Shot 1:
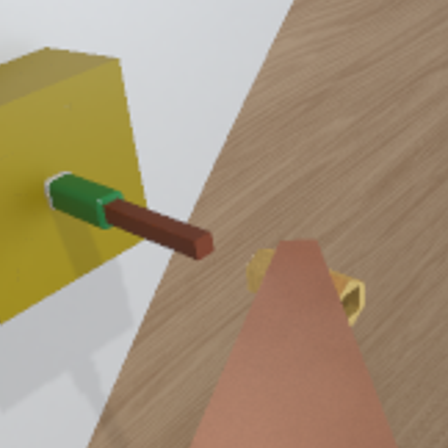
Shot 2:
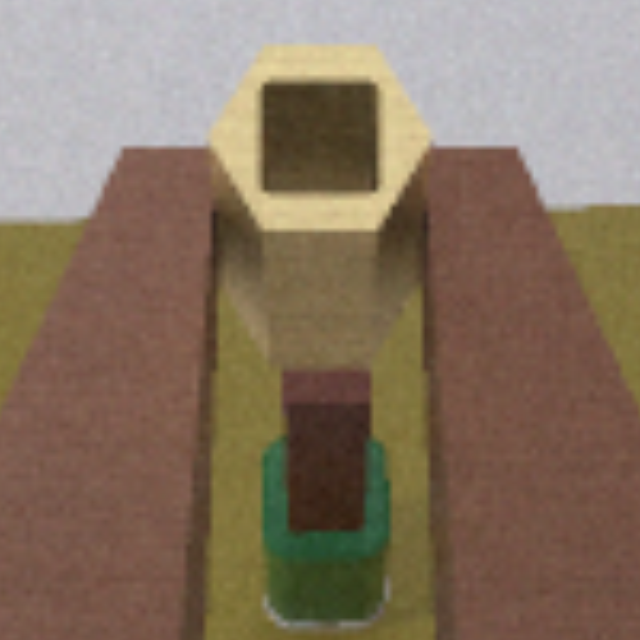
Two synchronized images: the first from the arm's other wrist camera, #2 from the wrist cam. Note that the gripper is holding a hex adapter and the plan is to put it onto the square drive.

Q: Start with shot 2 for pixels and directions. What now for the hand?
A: Move the hex adapter 1.2 mm away from the camera. Then guide it straight on.
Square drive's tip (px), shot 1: (204, 246)
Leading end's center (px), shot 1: (260, 269)
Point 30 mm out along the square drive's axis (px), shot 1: (288, 278)
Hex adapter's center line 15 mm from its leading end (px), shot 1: (306, 287)
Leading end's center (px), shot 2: (320, 285)
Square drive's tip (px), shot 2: (326, 359)
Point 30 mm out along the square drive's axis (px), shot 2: (327, 227)
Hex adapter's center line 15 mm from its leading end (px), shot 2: (320, 211)
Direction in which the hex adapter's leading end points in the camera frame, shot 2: [0.00, 0.36, 0.93]
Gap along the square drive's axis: 21.8 mm
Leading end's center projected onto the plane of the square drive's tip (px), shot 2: (320, 376)
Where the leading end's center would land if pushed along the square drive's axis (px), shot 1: (201, 246)
